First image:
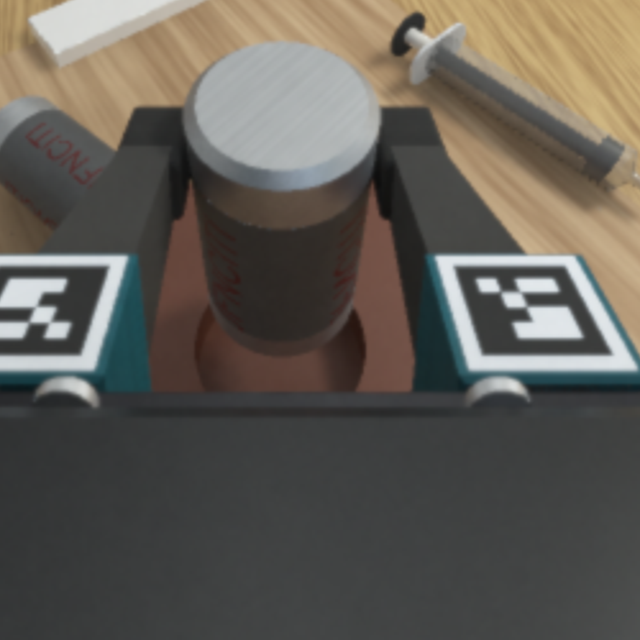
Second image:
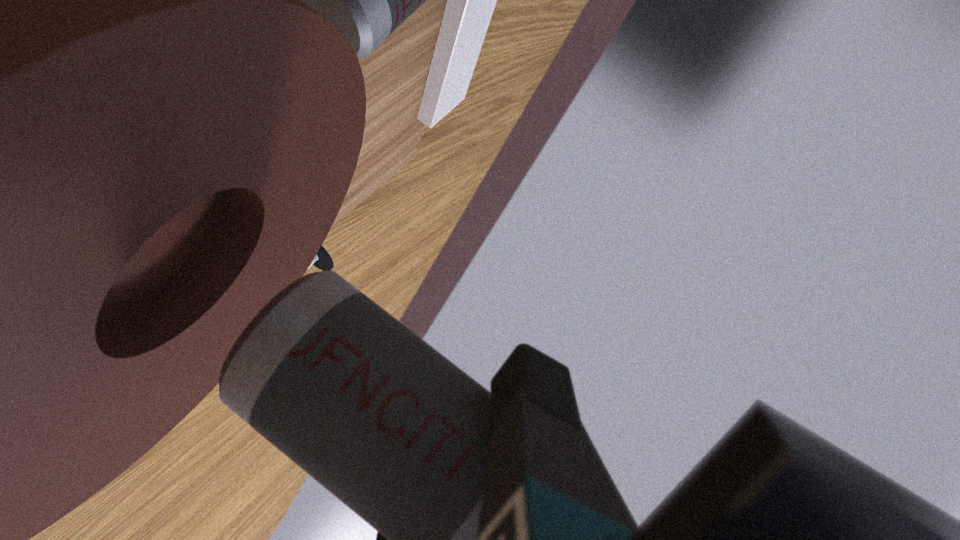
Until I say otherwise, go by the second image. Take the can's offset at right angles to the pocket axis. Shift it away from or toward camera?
Toward
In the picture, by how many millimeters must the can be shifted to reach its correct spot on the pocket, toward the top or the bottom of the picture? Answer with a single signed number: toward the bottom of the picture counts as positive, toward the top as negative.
+1.7 mm
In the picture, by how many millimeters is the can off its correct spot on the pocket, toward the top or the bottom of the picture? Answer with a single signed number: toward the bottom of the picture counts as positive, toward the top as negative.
-1.7 mm
